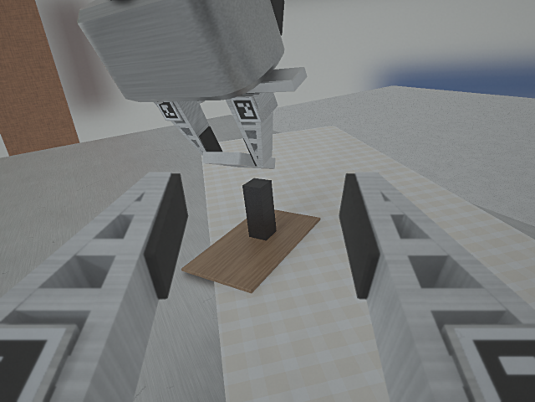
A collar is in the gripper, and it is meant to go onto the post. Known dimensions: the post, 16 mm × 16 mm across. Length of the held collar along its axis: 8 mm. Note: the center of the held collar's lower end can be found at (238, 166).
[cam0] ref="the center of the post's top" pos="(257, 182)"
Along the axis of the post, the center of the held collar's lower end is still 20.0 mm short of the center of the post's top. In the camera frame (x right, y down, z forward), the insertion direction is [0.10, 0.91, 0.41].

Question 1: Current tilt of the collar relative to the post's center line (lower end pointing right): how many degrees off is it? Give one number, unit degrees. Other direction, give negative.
-12
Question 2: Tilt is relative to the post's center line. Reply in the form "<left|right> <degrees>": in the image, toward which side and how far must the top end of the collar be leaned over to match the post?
left 12
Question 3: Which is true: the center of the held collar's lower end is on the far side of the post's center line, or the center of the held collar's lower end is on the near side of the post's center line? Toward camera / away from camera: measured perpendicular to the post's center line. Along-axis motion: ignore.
near side
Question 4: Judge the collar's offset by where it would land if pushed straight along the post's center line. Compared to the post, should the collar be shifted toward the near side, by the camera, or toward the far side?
Toward the far side, 16.2 mm.
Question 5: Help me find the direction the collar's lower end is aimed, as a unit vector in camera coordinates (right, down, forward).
[-0.08, 1.00, 0.05]
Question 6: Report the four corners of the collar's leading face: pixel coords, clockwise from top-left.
(201, 163), (238, 164), (275, 169), (238, 167)
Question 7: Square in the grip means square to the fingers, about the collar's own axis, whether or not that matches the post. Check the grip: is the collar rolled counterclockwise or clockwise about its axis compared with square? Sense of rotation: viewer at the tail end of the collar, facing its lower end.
clockwise
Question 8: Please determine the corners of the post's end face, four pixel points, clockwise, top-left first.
(242, 185), (253, 177), (271, 180), (260, 188)
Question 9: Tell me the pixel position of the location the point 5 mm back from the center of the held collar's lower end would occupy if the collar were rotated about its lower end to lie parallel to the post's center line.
(237, 159)
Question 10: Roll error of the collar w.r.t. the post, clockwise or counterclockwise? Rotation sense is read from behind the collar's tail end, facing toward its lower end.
clockwise
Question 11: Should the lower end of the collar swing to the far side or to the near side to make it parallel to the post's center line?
far side
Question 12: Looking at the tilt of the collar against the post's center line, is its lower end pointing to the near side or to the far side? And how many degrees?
near side, 21°
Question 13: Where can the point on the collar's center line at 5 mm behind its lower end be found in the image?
(239, 158)
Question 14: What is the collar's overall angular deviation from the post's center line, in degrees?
24°
